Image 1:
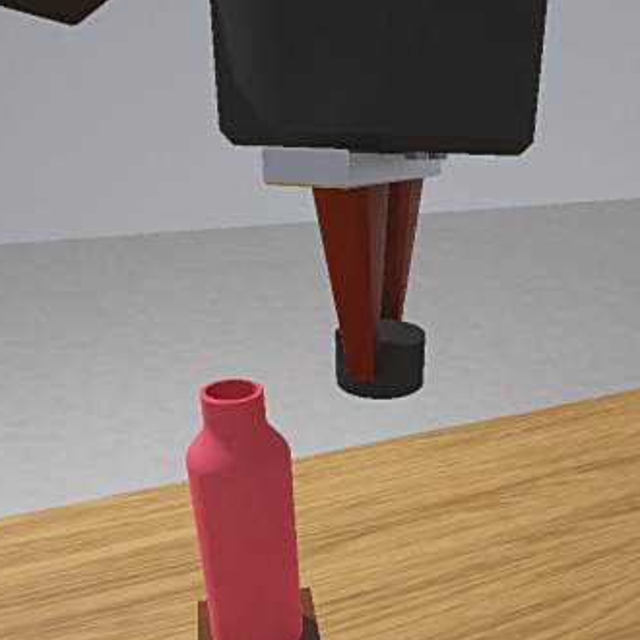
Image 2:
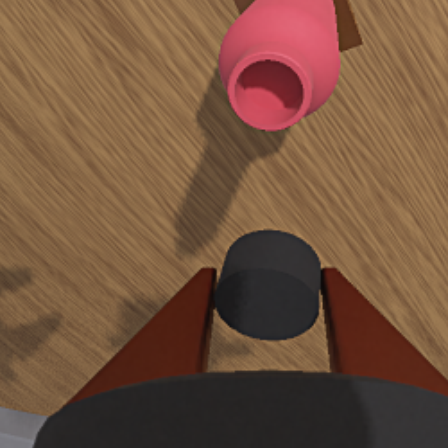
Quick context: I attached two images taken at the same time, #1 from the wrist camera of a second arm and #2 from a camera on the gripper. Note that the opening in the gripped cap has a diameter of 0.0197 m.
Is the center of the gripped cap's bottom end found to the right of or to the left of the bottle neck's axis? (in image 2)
Right

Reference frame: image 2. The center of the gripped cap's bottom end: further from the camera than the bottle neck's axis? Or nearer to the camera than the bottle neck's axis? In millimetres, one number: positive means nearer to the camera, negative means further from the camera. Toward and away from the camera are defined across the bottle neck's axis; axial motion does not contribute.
-41.4

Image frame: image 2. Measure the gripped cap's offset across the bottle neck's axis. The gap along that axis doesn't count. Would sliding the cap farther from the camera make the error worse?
Yes

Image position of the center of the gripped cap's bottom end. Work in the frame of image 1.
(380, 382)

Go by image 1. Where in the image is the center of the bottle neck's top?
(231, 390)

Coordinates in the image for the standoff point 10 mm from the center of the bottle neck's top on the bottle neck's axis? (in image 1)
(227, 356)

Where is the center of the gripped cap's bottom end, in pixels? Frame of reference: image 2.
(272, 267)

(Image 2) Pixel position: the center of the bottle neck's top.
(268, 93)

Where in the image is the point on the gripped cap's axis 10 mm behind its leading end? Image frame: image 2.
(267, 296)

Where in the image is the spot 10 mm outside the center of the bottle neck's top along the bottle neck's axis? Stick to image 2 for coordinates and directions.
(262, 111)

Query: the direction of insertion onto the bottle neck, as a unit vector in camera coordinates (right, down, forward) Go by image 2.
[0.12, -0.51, 0.85]

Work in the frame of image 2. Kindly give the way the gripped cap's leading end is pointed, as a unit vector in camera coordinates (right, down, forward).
[0.12, -0.51, 0.85]

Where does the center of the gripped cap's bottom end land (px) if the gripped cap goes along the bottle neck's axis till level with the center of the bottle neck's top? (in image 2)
(275, 251)

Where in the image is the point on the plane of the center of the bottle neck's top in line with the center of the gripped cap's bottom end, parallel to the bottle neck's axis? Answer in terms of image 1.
(379, 402)
